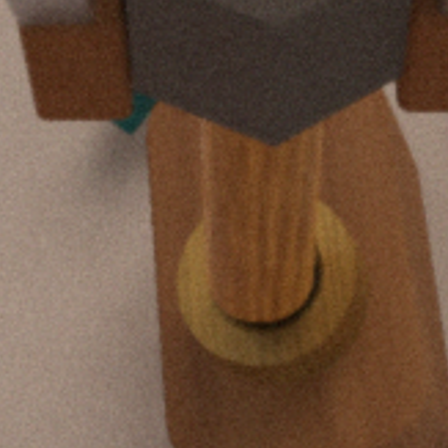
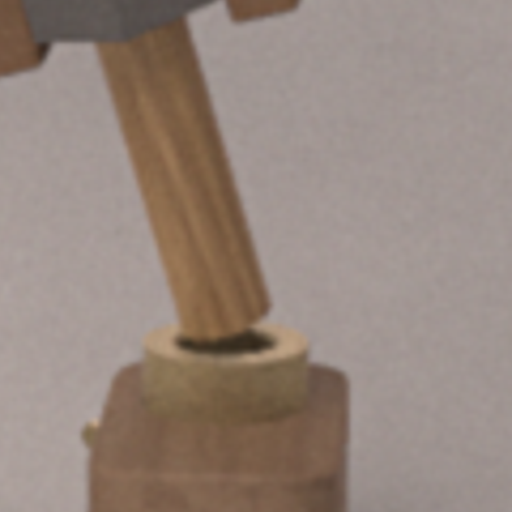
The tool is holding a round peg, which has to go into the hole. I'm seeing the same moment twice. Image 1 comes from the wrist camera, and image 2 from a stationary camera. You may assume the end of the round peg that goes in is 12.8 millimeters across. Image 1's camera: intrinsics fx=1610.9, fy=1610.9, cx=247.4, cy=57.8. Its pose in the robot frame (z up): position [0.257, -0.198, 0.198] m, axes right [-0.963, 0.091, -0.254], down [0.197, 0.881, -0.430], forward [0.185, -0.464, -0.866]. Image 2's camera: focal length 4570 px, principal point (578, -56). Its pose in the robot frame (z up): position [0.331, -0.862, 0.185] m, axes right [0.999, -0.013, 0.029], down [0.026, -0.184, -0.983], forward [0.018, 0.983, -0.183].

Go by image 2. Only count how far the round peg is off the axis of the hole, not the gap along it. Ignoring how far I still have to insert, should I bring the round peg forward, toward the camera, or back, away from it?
I should bring it forward.
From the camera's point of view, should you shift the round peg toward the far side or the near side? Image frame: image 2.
The near side
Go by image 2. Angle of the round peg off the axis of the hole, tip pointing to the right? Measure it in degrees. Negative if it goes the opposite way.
16
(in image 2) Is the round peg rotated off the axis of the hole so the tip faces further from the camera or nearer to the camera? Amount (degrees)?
Further, 9 deg
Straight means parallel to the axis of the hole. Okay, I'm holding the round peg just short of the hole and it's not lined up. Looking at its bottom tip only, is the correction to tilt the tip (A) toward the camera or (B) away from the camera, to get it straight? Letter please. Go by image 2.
A
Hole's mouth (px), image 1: (265, 274)
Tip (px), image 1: (259, 274)
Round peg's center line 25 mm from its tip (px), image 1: (261, 155)
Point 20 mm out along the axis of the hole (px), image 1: (220, 218)
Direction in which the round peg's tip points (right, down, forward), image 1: [0.00, 0.61, 0.79]
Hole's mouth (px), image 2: (225, 341)
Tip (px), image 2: (226, 316)
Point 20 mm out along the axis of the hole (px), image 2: (227, 197)
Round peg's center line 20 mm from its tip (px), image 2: (187, 184)
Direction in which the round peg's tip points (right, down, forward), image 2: [0.24, 0.91, 0.35]
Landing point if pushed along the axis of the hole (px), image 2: (226, 339)
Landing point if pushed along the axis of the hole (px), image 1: (266, 282)
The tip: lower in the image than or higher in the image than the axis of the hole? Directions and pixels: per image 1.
Lower
